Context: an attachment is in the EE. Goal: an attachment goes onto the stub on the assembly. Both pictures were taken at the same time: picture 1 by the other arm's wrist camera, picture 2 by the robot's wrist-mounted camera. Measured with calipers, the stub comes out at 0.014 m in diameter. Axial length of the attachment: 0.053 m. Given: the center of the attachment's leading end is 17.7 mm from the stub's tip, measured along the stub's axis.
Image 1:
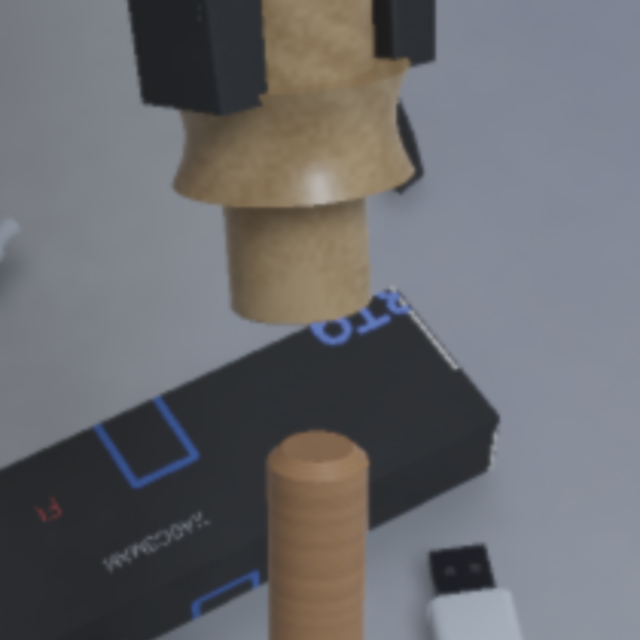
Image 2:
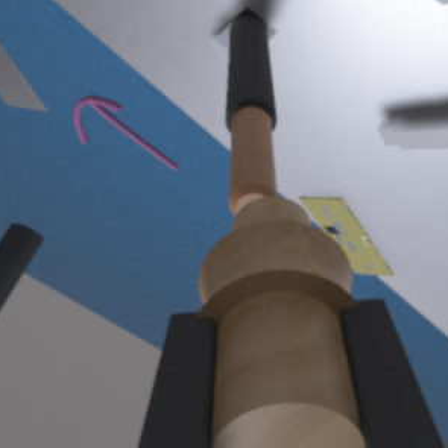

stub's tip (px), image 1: (317, 446)
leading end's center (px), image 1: (300, 303)
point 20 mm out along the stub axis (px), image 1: (318, 311)
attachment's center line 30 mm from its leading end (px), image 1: (287, 85)
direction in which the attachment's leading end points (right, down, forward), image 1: [0.06, 0.91, 0.40]
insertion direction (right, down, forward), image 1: [0.00, 0.89, 0.46]
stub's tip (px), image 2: (253, 207)
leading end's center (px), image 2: (271, 229)
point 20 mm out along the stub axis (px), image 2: (255, 262)
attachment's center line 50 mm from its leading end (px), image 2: (286, 435)
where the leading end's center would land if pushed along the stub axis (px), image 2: (268, 183)
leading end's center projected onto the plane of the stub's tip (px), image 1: (300, 419)
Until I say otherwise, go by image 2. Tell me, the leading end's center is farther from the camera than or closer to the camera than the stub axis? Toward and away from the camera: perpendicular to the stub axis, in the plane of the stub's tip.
closer
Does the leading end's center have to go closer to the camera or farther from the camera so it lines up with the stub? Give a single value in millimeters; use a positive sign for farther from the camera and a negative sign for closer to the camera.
+8.2
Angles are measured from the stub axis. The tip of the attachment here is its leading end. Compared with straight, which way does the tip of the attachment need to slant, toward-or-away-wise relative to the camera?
Toward the camera
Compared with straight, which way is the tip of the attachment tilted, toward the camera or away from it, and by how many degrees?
Away from the camera, 5°
